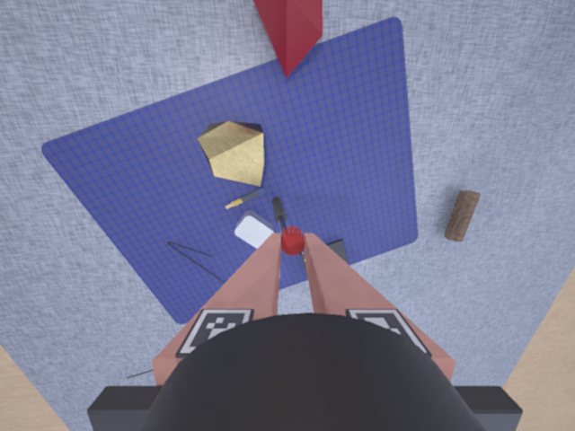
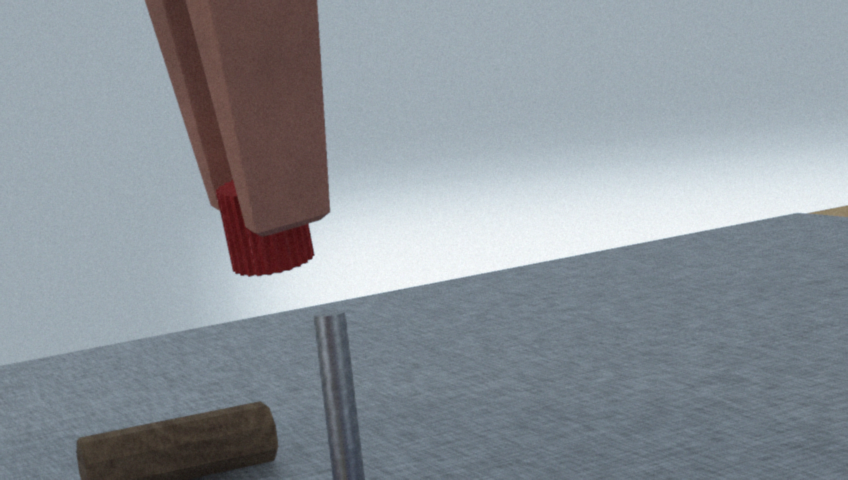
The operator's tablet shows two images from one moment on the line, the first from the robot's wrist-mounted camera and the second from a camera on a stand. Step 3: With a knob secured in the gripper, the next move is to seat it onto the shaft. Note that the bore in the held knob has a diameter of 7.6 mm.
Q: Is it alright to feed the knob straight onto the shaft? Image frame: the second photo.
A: No. Tilt the knob's back end 4° right and 9° to the far side, pivoting on its leading end. Shift the knob 11.0 mm right. Then push it straight on.
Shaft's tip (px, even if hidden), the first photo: (286, 239)
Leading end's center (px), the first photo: (292, 236)
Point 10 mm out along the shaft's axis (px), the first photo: (287, 245)
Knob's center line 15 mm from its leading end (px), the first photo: (292, 242)
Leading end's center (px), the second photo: (273, 261)
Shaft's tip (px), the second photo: (329, 312)
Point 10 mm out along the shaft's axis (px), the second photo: (324, 269)
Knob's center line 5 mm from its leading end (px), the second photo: (269, 240)
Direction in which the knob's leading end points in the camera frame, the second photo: [0.16, 0.94, 0.30]
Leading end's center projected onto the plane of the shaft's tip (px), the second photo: (280, 319)
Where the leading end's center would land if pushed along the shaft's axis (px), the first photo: (290, 229)
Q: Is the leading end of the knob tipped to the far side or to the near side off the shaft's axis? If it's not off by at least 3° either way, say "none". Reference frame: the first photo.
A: Far side
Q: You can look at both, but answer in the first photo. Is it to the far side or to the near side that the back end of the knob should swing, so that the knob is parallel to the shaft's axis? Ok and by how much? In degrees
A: Far side, 8°
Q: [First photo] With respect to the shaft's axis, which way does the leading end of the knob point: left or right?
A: Right
